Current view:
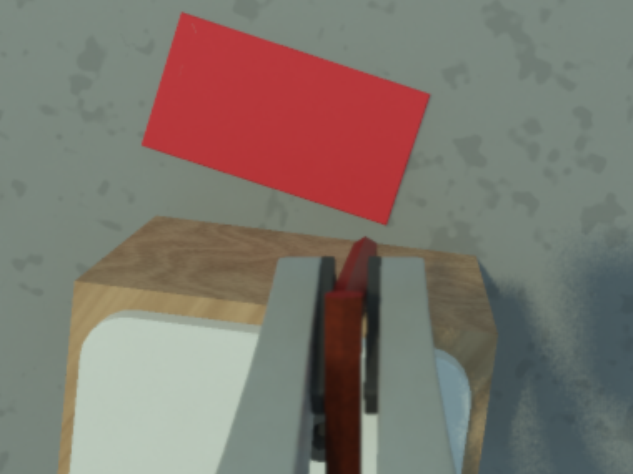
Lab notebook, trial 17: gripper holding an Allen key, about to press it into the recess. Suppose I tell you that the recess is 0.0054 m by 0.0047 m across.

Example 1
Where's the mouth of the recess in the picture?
(321, 436)
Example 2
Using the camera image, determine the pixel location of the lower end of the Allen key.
(365, 249)
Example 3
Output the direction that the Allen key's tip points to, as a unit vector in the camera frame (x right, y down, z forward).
[0.01, 0.03, 1.00]
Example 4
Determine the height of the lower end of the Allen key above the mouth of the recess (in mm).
3.7
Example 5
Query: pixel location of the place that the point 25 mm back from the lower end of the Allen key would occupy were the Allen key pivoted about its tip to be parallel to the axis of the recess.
(356, 297)
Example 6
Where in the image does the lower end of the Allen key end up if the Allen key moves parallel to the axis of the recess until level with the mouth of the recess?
(366, 243)
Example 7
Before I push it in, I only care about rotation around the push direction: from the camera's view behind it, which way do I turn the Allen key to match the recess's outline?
Clockwise
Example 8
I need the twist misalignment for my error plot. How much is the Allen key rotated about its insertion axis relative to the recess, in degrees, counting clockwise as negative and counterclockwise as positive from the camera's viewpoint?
7°
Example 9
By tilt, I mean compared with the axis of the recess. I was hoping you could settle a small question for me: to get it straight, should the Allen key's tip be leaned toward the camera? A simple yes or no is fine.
Yes
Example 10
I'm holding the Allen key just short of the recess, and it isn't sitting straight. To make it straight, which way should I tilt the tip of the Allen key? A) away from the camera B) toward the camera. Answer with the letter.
B
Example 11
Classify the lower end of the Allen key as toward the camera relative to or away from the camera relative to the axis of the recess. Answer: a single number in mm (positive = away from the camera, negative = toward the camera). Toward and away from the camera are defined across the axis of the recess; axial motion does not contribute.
-35.7
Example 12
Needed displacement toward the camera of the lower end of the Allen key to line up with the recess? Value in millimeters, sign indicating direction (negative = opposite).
-35.7
